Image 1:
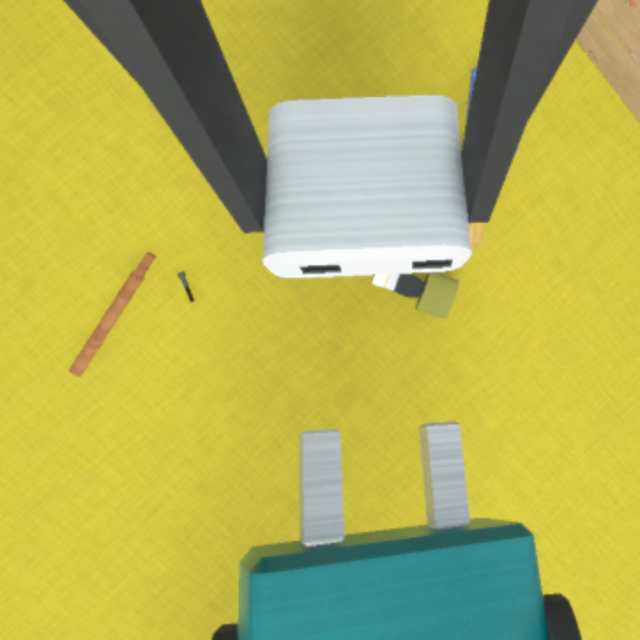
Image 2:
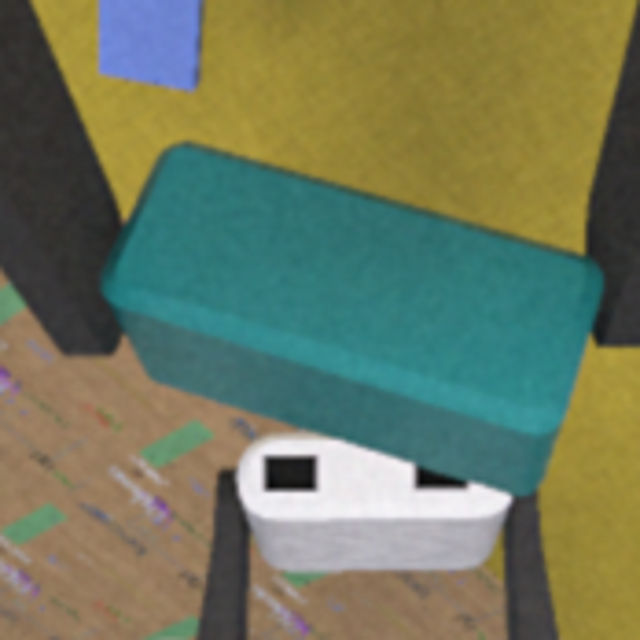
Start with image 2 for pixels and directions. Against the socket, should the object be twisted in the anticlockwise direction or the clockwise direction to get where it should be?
anticlockwise
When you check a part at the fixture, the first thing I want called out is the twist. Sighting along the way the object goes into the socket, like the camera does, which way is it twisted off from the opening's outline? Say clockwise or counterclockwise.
clockwise
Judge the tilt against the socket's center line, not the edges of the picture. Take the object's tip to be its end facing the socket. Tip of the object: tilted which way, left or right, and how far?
2° to the right
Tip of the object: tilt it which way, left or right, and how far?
2° to the left
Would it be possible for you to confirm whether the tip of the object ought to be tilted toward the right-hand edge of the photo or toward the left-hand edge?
It ought to be tilted toward the left-hand edge.
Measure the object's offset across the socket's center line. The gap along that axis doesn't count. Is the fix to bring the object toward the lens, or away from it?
Away from the lens, 2 mm.
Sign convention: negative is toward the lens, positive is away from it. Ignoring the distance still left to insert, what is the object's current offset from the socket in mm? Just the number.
-2
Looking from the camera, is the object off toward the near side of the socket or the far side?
Near side
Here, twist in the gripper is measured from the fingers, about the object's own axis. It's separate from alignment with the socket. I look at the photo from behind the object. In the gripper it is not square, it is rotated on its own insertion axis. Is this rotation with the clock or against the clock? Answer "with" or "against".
with
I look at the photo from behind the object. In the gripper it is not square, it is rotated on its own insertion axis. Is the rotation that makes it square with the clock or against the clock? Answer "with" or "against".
against
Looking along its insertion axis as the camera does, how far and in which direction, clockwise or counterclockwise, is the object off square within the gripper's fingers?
It's 19° clockwise off square in the fingers.
